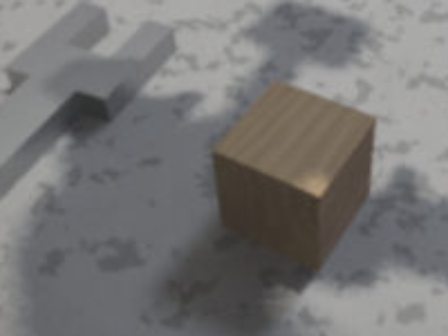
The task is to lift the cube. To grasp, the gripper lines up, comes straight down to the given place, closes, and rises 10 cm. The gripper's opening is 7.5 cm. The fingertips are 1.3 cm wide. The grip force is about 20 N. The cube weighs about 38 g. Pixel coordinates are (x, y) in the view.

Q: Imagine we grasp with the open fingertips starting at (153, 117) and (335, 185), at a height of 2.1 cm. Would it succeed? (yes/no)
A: no
